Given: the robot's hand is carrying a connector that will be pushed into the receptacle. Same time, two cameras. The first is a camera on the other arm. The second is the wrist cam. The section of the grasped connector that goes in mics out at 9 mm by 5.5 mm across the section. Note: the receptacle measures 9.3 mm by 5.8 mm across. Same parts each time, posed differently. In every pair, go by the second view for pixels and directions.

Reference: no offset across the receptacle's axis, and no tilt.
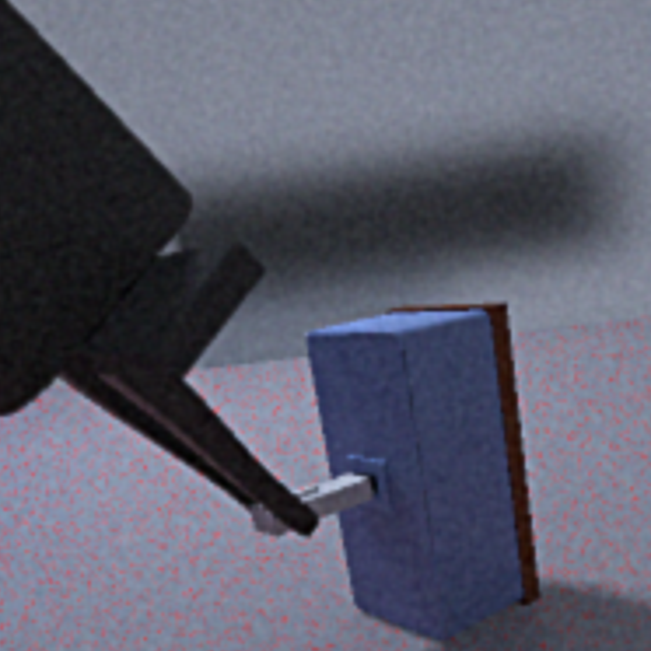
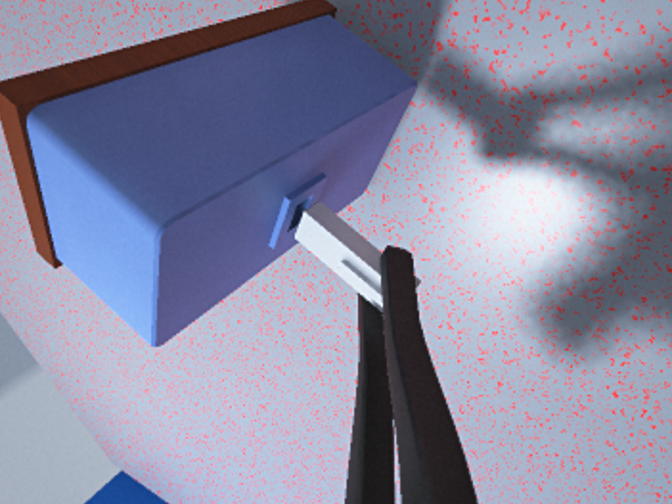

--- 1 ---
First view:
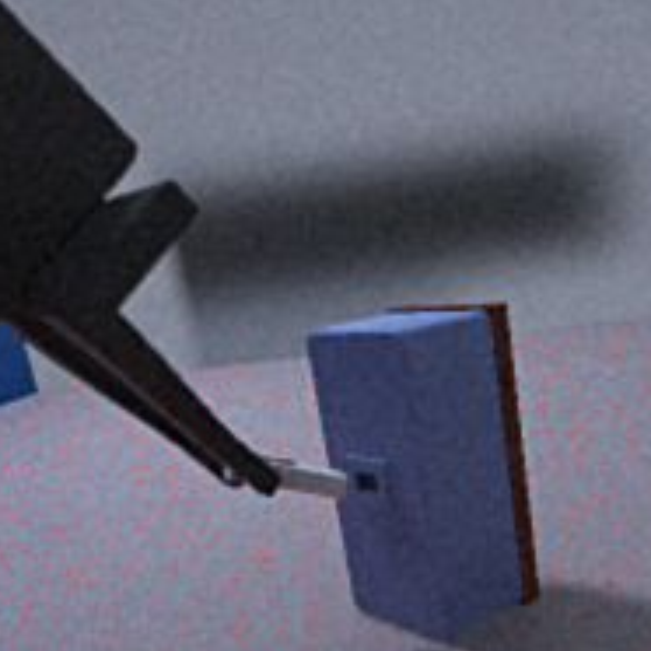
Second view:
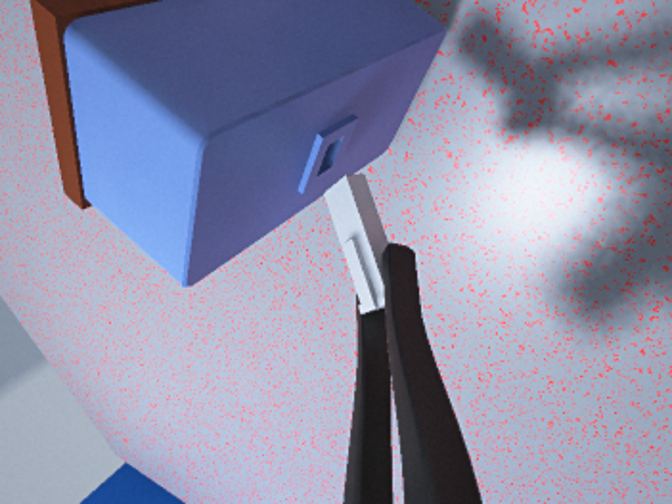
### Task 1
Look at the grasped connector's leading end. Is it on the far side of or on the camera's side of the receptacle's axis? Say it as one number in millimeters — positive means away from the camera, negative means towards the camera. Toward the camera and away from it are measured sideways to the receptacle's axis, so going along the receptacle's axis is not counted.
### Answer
0.8
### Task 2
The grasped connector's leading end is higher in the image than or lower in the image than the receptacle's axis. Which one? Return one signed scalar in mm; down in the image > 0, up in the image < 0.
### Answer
2.5
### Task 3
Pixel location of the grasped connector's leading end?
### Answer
(343, 182)
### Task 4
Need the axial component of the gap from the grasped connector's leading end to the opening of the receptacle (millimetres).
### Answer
5.9

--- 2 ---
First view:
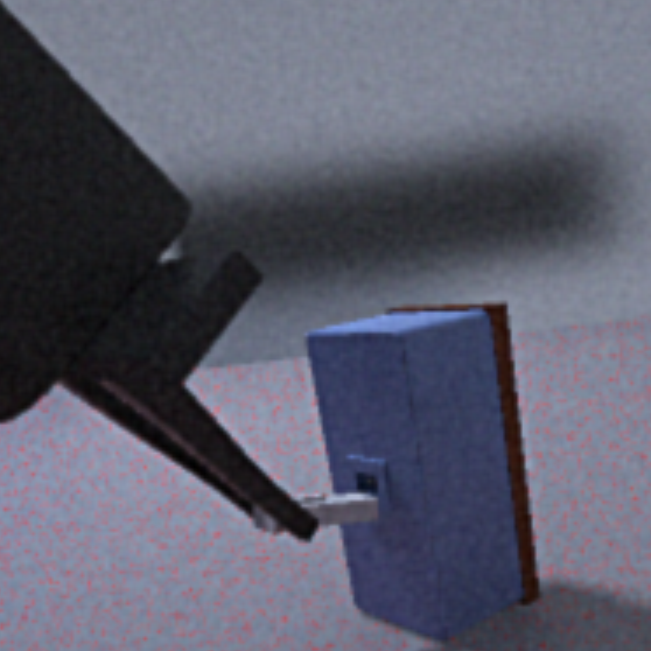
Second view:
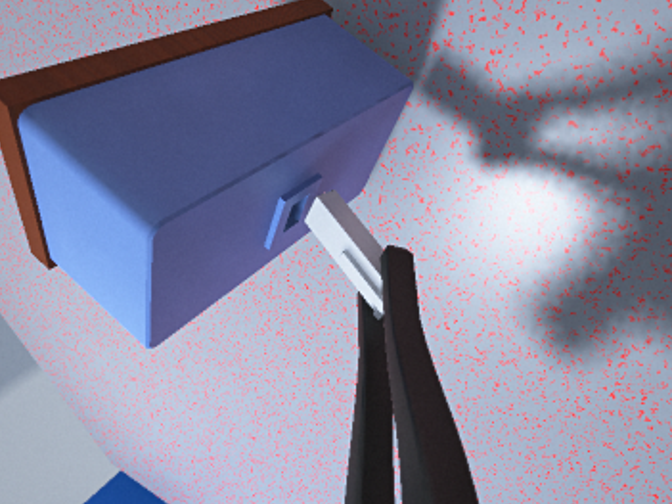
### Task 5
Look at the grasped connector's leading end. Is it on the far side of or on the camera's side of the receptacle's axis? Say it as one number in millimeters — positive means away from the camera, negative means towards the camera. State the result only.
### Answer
2.0
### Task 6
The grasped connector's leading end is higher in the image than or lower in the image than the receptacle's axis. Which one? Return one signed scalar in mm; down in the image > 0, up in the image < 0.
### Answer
-5.1
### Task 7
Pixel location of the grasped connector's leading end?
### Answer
(318, 204)
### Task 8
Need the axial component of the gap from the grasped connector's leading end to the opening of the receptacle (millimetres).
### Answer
2.1

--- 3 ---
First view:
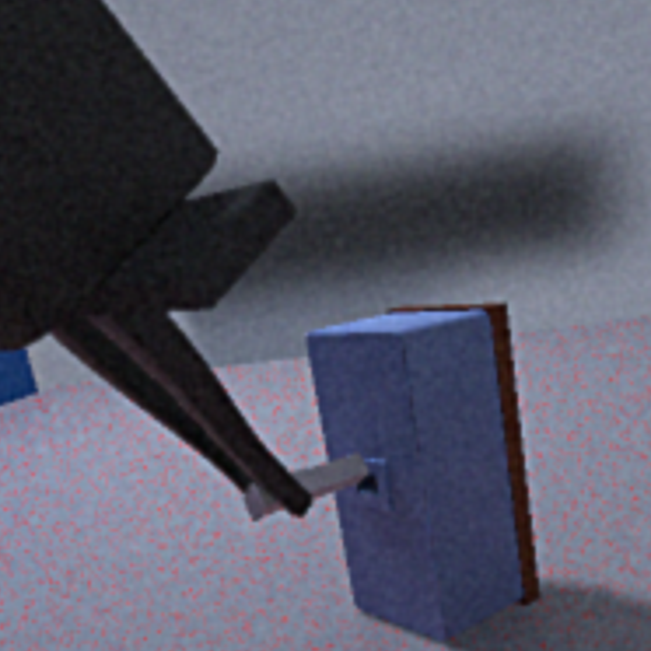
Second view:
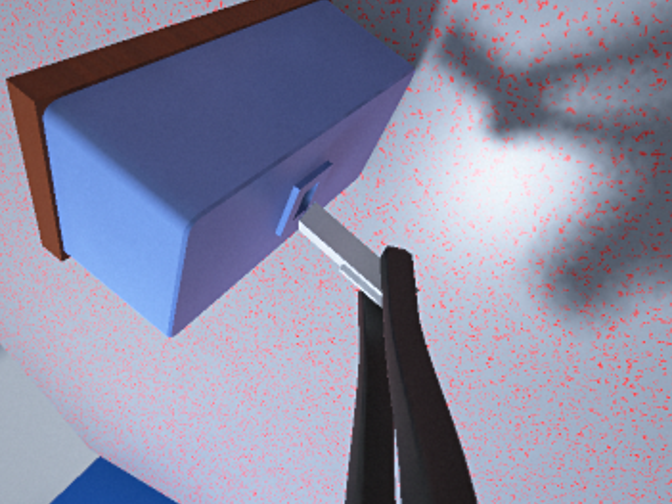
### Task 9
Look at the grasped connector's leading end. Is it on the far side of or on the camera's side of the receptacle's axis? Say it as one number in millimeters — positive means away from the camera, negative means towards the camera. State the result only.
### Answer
-5.1
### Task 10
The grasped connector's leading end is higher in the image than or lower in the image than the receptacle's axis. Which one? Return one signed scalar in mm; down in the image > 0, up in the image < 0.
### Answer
2.5
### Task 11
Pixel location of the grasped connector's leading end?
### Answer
(306, 215)
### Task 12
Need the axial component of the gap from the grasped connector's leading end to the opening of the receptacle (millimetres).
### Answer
3.3

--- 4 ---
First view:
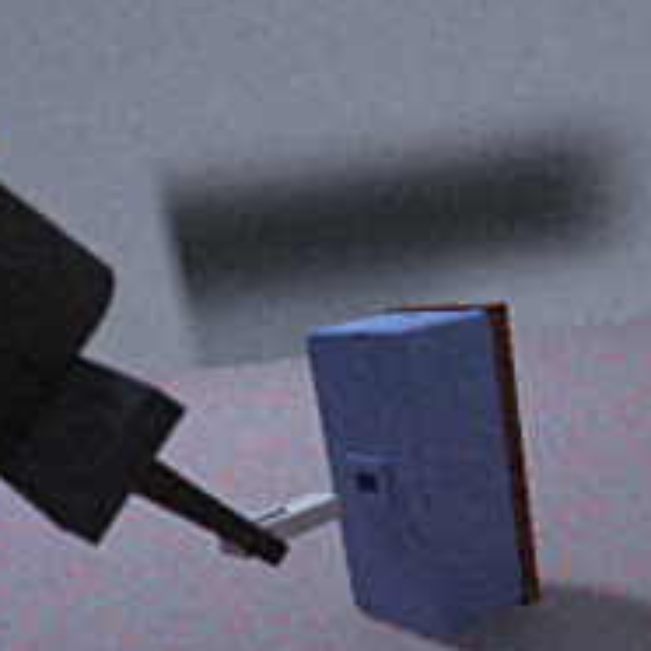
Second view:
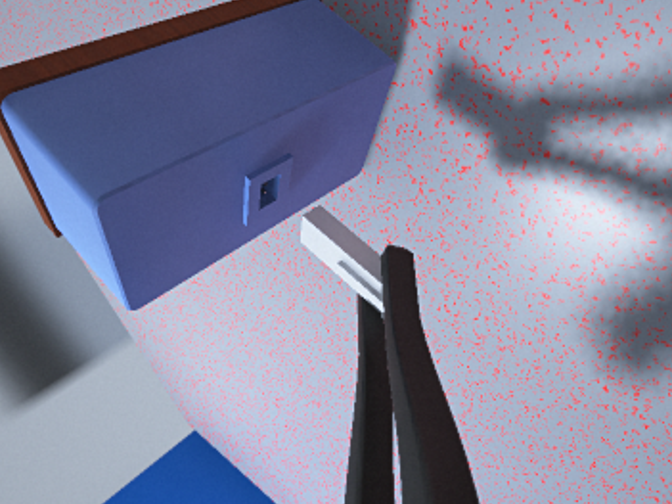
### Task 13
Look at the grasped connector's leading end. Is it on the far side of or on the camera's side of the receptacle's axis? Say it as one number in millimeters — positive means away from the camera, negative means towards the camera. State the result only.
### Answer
0.9
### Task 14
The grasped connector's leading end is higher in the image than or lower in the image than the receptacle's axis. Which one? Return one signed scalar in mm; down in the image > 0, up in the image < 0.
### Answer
-1.4
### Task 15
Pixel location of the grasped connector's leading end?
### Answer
(308, 222)
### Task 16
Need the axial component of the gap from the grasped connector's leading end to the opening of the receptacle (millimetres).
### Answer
12.3

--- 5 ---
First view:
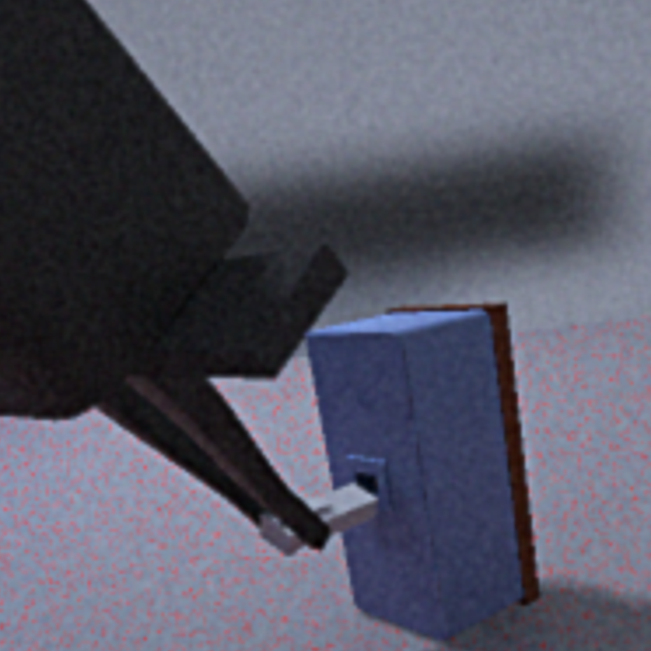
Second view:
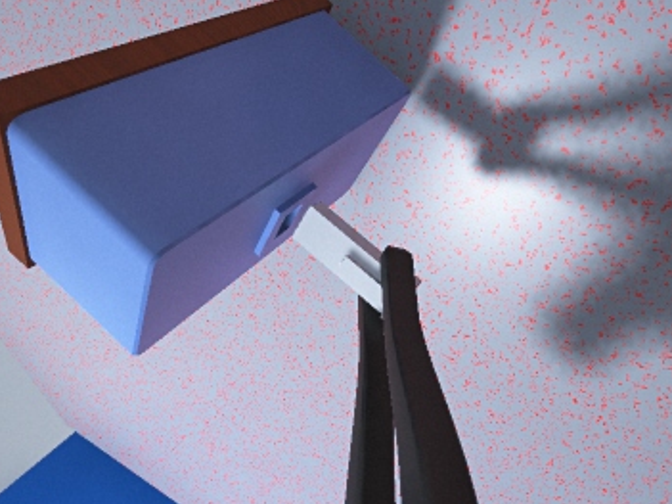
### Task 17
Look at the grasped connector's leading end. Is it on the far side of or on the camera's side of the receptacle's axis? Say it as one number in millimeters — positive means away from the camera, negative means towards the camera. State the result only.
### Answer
1.5
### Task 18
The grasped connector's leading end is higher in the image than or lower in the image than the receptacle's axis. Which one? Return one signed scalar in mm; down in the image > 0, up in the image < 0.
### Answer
-3.4
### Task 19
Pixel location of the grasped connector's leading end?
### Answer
(306, 218)
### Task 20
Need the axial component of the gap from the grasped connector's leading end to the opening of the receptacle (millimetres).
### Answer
2.2
